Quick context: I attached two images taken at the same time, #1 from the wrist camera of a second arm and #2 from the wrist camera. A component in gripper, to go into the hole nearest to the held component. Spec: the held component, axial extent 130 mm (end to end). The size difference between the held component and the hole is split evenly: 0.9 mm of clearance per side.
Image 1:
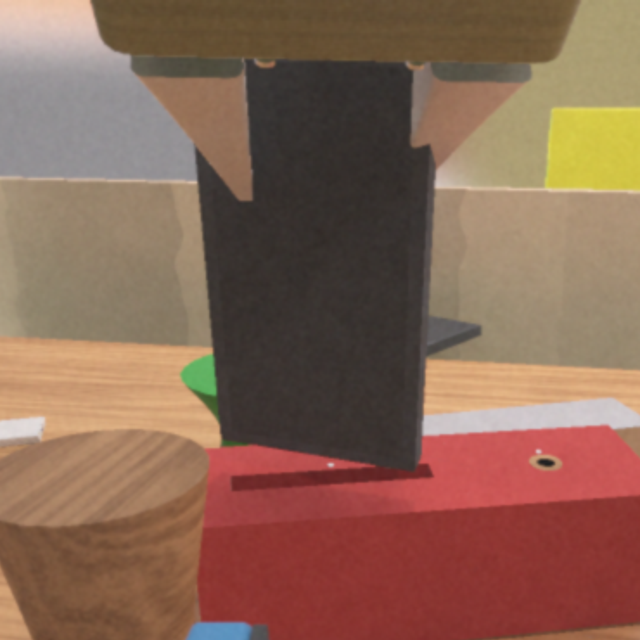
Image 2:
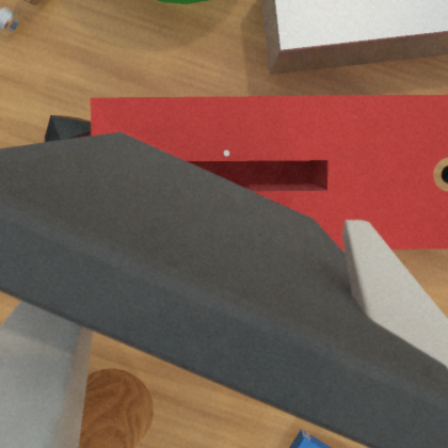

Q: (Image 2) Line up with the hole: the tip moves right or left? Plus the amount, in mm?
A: 5 mm right
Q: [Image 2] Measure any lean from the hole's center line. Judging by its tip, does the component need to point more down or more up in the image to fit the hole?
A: down
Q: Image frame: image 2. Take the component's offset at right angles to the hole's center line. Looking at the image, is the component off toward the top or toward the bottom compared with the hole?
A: It's off toward the bottom of the image.
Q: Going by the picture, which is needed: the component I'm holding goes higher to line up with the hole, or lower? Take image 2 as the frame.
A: higher
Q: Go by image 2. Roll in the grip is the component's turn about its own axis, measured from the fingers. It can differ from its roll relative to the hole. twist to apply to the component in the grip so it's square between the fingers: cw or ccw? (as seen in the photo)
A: ccw
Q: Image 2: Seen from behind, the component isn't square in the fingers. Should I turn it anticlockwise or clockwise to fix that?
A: anticlockwise
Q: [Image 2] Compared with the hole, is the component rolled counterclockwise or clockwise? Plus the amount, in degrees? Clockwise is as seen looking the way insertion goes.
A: 24.9° clockwise
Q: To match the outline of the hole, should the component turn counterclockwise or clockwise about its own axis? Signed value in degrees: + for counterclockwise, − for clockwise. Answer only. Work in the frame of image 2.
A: 24.9
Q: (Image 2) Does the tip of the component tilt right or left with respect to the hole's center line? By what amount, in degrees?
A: 0.1° left
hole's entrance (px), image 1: x=332, y=476
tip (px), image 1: x=319, y=450
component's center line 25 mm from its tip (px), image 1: x=318, y=387
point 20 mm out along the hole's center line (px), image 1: x=332, y=427
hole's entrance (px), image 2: x=226, y=176
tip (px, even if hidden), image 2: x=212, y=188
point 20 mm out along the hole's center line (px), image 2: x=226, y=179
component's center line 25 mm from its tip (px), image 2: x=211, y=198
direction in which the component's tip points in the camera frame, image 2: [-0.01, -0.15, 0.99]
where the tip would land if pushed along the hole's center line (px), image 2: x=213, y=185
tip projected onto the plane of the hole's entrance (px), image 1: x=320, y=482
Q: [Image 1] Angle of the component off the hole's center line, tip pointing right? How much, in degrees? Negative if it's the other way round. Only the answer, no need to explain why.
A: -0.3
